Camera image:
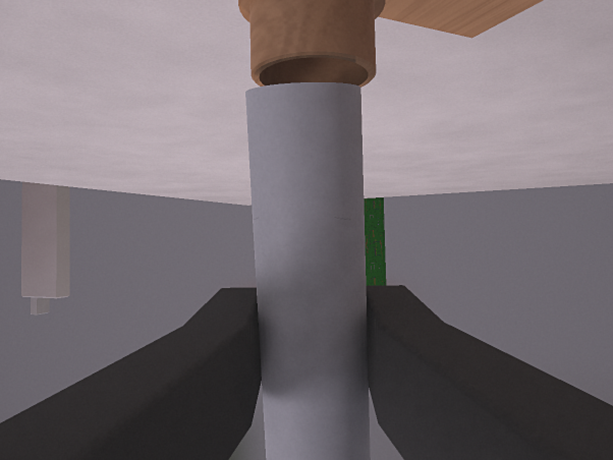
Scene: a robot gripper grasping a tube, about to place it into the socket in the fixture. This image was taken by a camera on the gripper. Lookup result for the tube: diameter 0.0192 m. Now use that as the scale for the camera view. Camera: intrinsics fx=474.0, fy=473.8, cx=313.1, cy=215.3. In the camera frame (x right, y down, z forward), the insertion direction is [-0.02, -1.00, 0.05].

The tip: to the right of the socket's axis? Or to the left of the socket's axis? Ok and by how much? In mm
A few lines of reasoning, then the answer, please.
Tip at (303, 91), socket at (313, 78)
Gap along the axis ≈ 4.4 mm
Pushed straight in, it lands at (302, 65)
Its miss has a component of 10.6 px to the left
Scale that way ≈ 5.73 px/mm
Offset = 10.6 / 5.73 = 1.8 mm
So: left, 1.8 mm
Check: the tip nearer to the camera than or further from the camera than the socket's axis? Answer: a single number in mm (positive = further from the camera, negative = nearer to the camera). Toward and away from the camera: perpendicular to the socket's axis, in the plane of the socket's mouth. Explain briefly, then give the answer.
Tip at (303, 91), socket at (313, 78)
Gap along the axis ≈ 4.4 mm
Pushed straight in, it lands at (302, 65)
Its miss has a component of 13.1 px nearer to the camera
Scale that way ≈ 2.03 px/mm
Offset = 13.1 / 2.03 = 6.5 mm
So: -6.5
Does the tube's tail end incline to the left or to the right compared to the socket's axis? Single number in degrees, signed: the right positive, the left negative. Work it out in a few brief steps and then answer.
Tip at (303, 91)
50 mm back along its center line: (314, 374)
If it were straight, that would be at (310, 395)
The difference has a component of 4.8 px to the right
At about 5.84 px/mm, that's 4.8 / 5.84 = 0.8 mm
Its tail end leans asin(0.8 / 50) = 1° that way, so its tip points to the left
So: 1
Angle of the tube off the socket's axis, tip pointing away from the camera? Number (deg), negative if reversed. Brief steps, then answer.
If it were straight, the tube would be seen about 72° from end-on
It's seen about 83° from end-on
Its tail end leans 83 - 72 = 11° further from the camera, so its tip points nearer to the camera
So: -11
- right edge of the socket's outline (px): (367, 77)
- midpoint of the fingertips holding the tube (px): (313, 328)
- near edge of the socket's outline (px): (313, 57)
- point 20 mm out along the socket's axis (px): (316, 188)
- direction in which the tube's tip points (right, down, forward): [-0.04, -0.99, -0.13]
